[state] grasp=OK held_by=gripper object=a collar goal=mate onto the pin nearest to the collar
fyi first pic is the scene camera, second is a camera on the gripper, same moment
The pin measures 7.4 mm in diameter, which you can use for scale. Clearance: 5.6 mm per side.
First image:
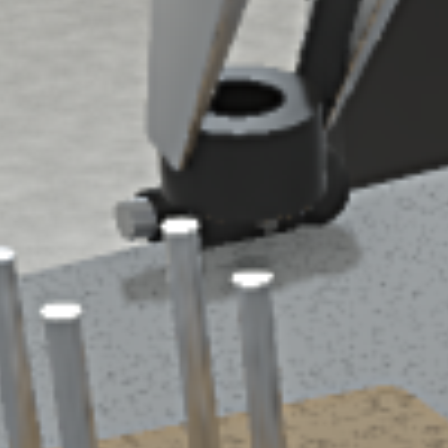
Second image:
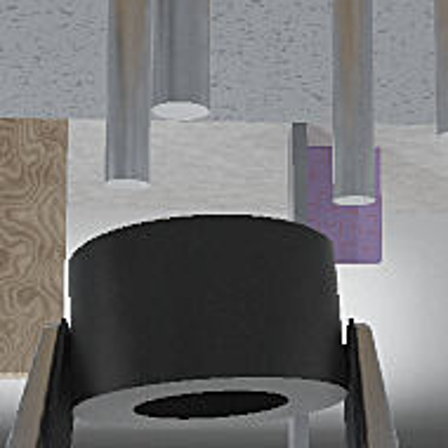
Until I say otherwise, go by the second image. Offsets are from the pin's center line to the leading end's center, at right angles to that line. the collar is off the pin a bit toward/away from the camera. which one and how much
toward, 4.8 mm
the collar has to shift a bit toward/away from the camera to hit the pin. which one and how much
away, 4.8 mm
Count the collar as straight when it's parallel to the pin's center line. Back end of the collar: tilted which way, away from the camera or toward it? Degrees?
Toward the camera, 8°
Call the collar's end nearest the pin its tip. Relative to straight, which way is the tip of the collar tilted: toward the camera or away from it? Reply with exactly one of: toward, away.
away
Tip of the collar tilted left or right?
Left
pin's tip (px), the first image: [251, 278]
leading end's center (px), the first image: [244, 186]
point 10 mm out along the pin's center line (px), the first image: [247, 230]
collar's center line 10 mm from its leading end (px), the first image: [240, 138]
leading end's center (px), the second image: [202, 259]
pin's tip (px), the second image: [180, 111]
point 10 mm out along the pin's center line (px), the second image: [180, 186]
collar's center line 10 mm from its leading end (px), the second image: [207, 338]
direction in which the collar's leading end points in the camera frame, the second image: [-0.07, -0.97, 0.25]
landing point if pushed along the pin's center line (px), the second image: [203, 99]
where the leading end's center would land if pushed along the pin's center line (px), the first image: [254, 286]
